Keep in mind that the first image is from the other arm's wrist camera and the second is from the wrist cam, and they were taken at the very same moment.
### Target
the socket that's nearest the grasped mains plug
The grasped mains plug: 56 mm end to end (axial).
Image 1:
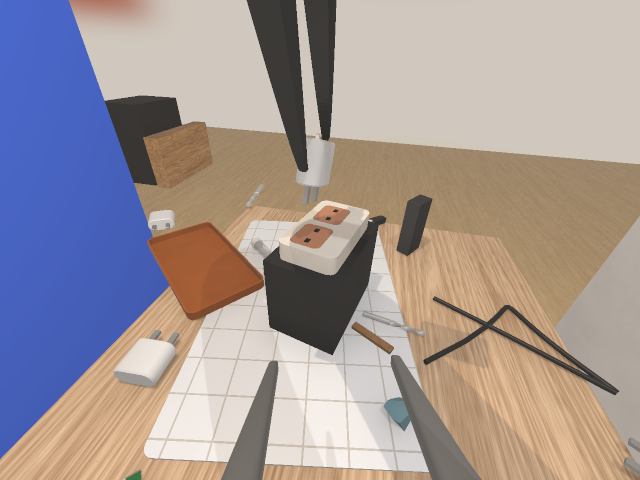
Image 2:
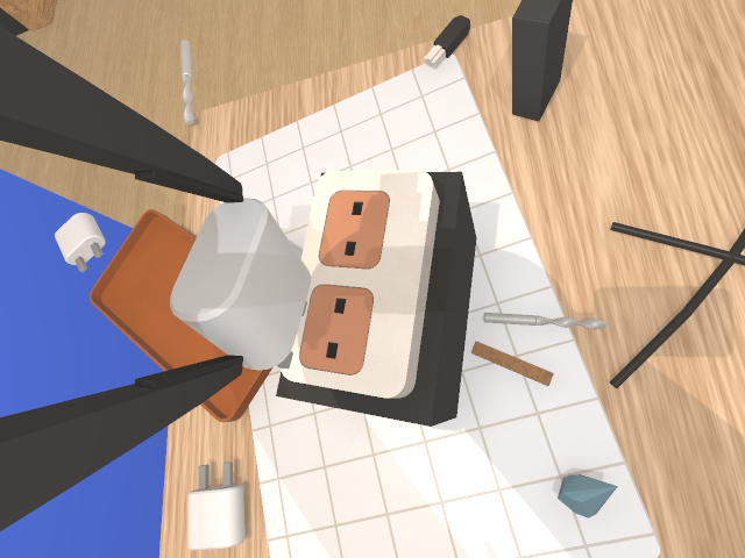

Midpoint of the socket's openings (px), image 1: (312, 235)
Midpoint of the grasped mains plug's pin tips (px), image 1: (309, 202)
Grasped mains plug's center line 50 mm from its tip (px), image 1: (318, 146)
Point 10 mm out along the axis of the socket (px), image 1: (312, 226)
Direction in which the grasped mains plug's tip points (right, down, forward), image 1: [-0.16, 0.94, 0.31]
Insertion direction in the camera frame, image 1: [-0.03, 0.83, 0.56]
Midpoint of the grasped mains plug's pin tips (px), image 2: (294, 334)
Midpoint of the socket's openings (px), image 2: (336, 327)
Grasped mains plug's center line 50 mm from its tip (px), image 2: (228, 263)
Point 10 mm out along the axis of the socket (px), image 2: (327, 324)
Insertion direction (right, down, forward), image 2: [0.30, 0.26, 0.92]
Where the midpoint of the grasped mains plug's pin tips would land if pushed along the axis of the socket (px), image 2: (334, 346)
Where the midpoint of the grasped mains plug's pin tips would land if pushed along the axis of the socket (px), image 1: (309, 239)

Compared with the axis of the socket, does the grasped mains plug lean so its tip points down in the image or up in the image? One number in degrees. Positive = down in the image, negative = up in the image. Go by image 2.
17

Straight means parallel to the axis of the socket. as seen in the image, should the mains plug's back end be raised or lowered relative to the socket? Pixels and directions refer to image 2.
it should be lowered.

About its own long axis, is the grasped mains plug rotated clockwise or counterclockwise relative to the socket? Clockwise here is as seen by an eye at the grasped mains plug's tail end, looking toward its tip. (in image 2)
Counterclockwise

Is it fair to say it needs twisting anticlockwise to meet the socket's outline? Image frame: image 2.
No

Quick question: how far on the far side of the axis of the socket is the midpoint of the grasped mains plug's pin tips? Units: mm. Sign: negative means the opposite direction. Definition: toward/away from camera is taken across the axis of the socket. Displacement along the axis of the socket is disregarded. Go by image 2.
-3

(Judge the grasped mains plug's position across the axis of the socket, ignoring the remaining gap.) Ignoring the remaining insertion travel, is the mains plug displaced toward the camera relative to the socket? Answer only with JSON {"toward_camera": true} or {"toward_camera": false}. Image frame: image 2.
{"toward_camera": true}

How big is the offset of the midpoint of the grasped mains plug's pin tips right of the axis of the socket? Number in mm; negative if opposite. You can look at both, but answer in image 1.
-3

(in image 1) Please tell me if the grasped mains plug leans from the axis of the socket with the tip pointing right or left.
Left

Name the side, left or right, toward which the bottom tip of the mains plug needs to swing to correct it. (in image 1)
right
